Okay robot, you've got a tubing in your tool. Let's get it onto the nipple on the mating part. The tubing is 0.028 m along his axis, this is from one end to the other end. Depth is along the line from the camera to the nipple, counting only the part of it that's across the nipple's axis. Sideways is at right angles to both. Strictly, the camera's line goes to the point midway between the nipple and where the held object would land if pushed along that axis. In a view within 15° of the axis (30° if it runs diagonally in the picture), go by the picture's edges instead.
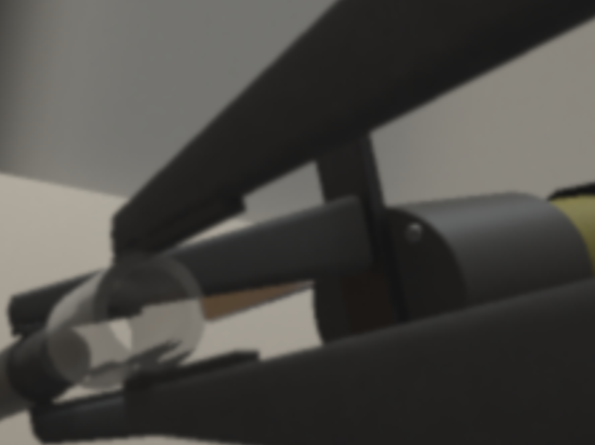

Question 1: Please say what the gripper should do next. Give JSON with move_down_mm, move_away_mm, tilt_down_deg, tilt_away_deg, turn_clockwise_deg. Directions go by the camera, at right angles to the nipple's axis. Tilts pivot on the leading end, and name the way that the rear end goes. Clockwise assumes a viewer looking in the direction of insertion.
{"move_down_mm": 0.0, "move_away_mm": 0.0, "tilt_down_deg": 0, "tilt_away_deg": 0, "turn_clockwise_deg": 0}
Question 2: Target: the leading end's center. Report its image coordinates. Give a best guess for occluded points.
(95, 339)
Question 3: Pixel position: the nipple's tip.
(65, 354)
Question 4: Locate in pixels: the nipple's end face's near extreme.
(43, 366)
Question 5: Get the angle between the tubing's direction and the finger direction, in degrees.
7°
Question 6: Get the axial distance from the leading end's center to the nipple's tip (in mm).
19.9 mm
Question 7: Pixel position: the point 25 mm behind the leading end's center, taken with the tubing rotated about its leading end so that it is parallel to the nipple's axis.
(143, 314)
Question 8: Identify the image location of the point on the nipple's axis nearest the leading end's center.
(95, 339)
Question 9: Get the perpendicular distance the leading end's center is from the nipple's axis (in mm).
0.0 mm
